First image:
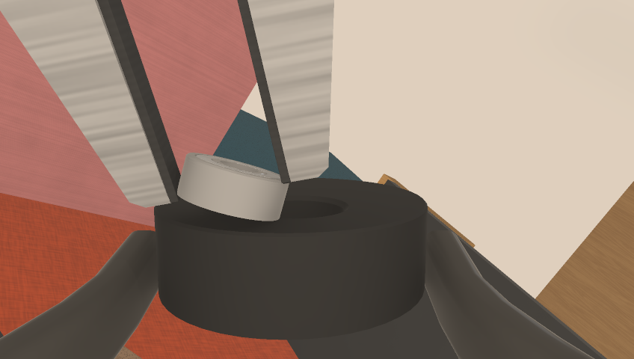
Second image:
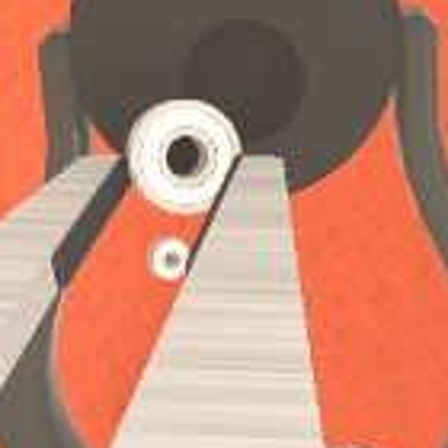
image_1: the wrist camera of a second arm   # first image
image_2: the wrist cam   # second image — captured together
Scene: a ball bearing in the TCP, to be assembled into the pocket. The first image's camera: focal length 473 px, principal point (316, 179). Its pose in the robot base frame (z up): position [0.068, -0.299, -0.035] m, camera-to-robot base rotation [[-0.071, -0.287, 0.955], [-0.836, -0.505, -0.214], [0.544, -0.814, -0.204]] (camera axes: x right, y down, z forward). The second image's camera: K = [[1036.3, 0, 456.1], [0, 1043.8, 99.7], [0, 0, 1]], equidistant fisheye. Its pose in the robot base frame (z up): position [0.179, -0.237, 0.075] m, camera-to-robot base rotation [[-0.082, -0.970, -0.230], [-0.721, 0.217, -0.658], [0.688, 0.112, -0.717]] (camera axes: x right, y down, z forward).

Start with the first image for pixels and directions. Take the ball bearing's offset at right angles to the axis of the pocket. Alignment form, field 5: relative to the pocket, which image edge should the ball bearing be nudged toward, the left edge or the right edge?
Right edge

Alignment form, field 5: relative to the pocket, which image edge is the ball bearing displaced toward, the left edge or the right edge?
Left edge

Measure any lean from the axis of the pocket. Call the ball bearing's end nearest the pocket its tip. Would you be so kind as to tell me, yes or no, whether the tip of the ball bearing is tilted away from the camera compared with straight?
No

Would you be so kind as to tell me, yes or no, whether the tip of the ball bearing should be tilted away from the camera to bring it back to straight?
Yes

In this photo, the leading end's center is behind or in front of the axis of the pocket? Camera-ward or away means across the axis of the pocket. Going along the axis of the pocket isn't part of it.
in front

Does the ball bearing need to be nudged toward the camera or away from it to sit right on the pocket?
Away from it
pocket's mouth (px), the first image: (296, 205)
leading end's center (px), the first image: (229, 204)
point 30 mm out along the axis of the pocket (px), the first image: (294, 32)
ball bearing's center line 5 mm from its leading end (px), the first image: (237, 174)
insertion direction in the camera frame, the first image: [0.00, 0.99, 0.16]
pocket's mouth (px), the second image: (242, 81)
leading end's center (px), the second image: (179, 155)
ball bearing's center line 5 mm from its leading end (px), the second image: (185, 156)
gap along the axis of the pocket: 2 mm
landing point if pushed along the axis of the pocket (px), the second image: (180, 153)
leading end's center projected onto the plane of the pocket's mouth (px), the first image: (229, 219)

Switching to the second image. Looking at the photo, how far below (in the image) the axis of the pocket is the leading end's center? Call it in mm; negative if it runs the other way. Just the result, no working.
+11
